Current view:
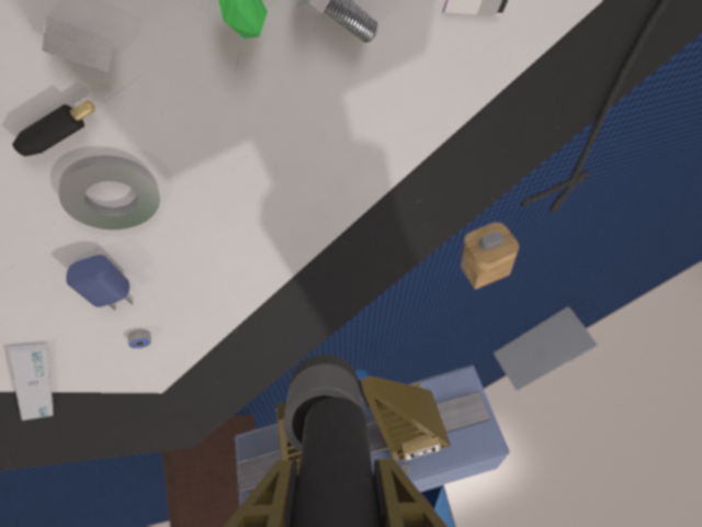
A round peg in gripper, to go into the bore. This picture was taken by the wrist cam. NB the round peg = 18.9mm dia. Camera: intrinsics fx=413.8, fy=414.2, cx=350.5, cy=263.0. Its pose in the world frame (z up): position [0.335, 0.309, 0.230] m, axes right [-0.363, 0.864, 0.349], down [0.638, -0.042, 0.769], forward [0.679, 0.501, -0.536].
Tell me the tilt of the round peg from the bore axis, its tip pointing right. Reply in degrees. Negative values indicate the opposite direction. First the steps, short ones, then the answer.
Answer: Tip at [335, 422]
30 mm back along its center line: [335, 500]
If it were straight, that would be at [337, 500]
The difference has a component of 2.2 px left
At about 4.28 px/mm, that's 2.2 / 4.28 = 0.5 mm
Its tail end leans asin(0.5 / 30) = 1° that way, so its tip points right
So: 1

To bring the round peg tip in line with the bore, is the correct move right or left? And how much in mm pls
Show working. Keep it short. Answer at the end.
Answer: Tip at [335, 422], bore at [323, 424]
Gap along the axis ≈ 0.3 mm
Pushed straight in, it lands at [335, 422]
Its miss has a component of 12.1 px right
Scale that way ≈ 3.28 px/mm
Offset = 12.1 / 3.28 = 3.7 mm
So: 3.7 mm left

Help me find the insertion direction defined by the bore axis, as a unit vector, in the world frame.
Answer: [0.53, 0.45, -0.72]

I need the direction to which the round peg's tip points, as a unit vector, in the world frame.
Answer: [0.53, 0.47, -0.71]

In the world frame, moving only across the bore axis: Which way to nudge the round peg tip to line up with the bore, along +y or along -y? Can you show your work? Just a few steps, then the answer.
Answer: Move right ≈ -3.7 mm, along [-0.33, 0.89, 0.32]
Move to the far side ≈ 0.6 mm, along [0.78, 0.06, 0.62]
y: -3.7 × 0.89 + 0.6 × 0.06 = -3.3 mm
So: -y

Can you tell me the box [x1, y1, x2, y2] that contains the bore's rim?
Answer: [291, 395, 355, 451]

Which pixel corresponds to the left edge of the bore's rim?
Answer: [291, 424]
